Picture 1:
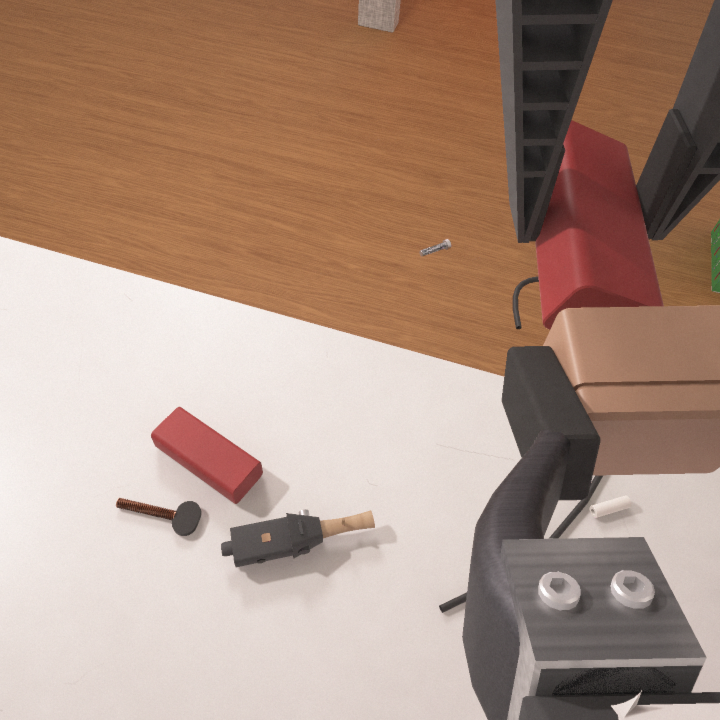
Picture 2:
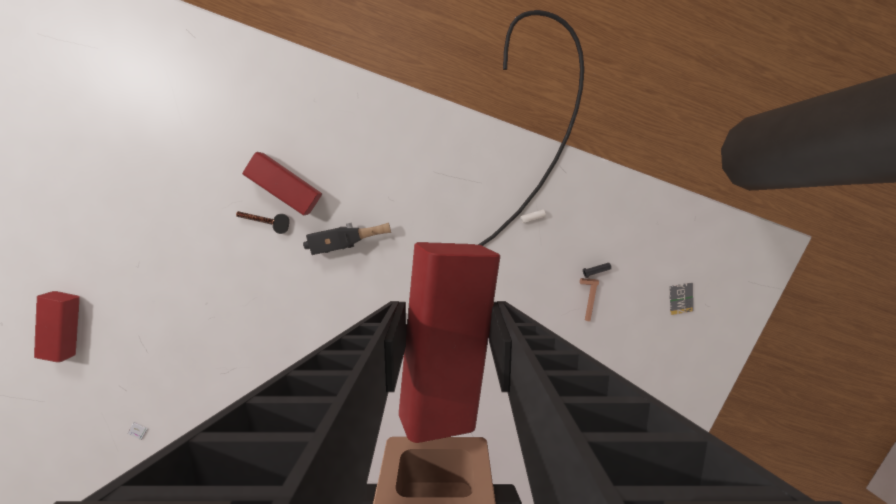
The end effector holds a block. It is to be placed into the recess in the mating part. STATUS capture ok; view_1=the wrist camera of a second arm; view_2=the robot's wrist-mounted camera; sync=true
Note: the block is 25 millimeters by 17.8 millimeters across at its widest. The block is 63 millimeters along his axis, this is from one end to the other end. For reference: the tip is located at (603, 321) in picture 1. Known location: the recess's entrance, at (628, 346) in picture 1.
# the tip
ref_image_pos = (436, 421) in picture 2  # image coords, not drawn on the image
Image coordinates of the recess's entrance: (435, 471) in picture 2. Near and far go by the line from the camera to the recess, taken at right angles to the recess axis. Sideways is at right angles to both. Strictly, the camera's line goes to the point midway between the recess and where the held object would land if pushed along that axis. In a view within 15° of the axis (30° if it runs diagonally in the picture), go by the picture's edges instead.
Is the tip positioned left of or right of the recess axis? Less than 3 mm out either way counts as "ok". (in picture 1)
Left
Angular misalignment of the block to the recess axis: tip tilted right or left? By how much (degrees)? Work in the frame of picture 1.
Left, 3°
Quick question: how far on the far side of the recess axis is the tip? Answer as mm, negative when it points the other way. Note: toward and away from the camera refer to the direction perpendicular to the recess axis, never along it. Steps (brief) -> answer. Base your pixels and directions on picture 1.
Picture 1: tip at (603, 321), recess at (628, 346)
Picture 2: tip at (436, 421), recess at (435, 471)
Let g be the gap along the axis, d the offset away from picture 1's camera, and s the offset to the right in picture 1
s ≈ -3.9 mm
In picture 1 it looks 7.1 mm out along the axis: 0.88 g - 0.47 d - 0.01 s = 7.1
In picture 2 it looks 15.2 mm out along the axis: 0.66 g + 0.66 d - 0.35 s = 15.2
Solving: g = 12.5 mm, d = 8.4 mm
Answer: 8.4
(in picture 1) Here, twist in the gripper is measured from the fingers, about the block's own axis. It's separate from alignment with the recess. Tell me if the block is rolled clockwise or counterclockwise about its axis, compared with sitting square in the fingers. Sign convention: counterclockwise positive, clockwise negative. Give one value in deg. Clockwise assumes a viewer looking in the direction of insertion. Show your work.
Across its tip, its midline runs from (560, 306) to (644, 336)
Square in the fingers, that would run from (552, 318) to (655, 325)
So it's rolled about 22° counterclockwise
Answer: 22
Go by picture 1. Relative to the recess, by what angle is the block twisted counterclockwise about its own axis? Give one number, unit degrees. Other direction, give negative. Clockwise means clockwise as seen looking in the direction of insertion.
22
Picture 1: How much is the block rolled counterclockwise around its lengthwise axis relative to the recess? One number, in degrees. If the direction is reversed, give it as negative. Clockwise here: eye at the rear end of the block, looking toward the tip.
22
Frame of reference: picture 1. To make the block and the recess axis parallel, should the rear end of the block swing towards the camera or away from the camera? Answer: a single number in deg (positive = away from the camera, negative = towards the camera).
-7
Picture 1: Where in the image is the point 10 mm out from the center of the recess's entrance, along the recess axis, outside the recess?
(618, 308)
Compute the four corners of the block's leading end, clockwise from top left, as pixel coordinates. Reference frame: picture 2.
(397, 411), (457, 401), (477, 431), (410, 444)
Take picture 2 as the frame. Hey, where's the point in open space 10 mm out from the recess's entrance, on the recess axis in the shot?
(435, 448)
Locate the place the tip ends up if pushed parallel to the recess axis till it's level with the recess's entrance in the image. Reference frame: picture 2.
(436, 449)
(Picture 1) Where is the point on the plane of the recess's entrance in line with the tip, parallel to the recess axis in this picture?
(614, 367)
